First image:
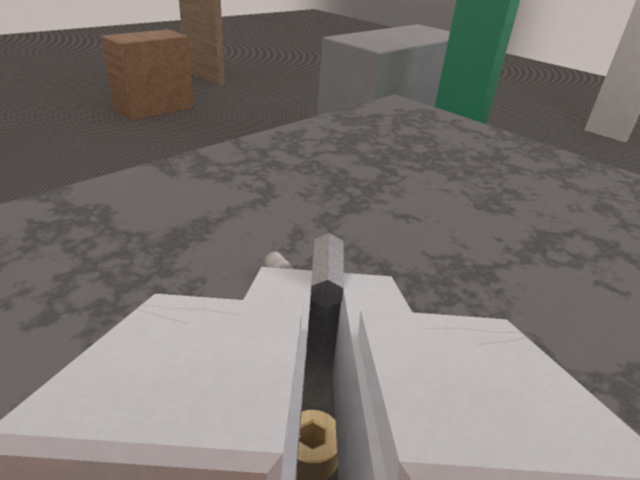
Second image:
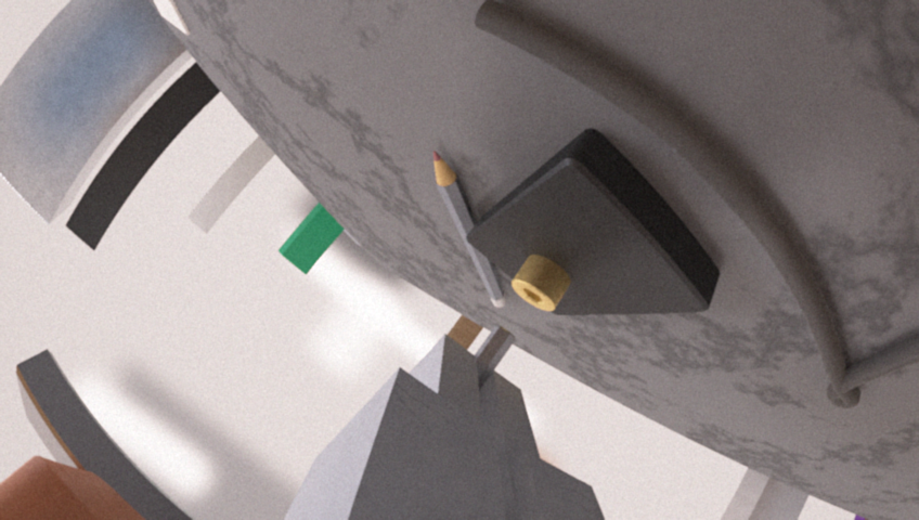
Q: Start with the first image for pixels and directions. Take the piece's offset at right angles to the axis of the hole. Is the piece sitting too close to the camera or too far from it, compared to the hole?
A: Too far
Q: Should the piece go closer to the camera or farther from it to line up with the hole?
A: Closer
